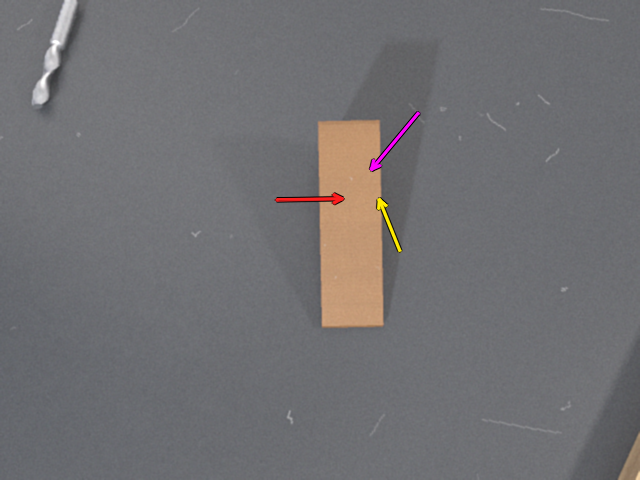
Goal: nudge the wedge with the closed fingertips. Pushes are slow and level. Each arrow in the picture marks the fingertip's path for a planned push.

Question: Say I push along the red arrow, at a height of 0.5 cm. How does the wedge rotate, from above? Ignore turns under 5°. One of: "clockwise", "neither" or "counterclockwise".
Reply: clockwise
